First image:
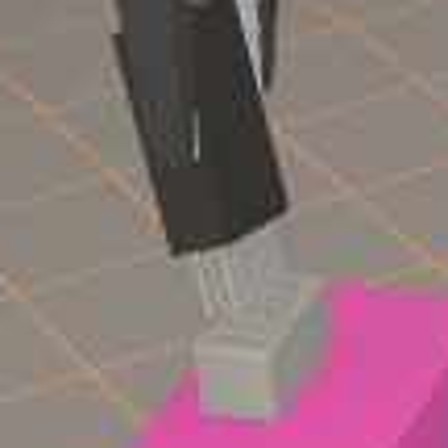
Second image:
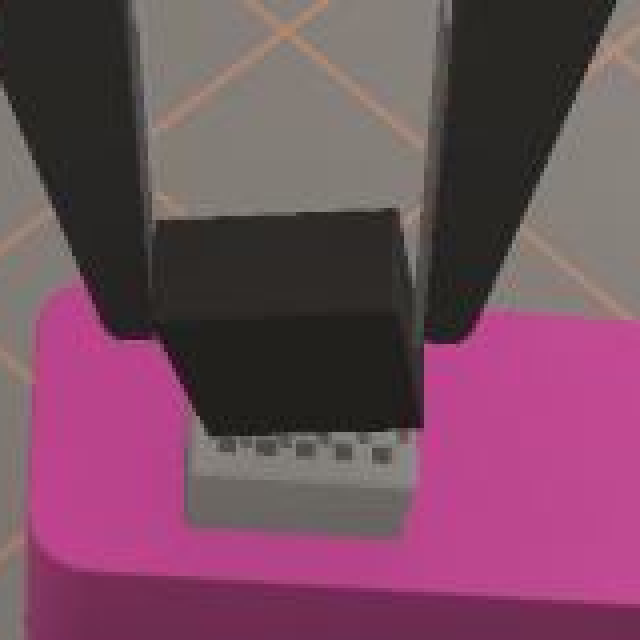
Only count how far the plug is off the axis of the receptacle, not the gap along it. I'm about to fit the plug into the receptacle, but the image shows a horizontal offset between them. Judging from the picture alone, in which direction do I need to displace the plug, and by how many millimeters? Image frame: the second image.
Left, 2 mm.
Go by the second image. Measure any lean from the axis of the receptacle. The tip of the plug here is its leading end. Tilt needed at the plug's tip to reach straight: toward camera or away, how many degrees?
Toward, 17°
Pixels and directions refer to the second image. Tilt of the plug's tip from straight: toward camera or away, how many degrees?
Away, 17°
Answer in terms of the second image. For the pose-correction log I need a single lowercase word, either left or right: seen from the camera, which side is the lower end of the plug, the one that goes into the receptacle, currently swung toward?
right
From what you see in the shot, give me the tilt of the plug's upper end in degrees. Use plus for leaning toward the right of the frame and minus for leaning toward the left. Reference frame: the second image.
-10°
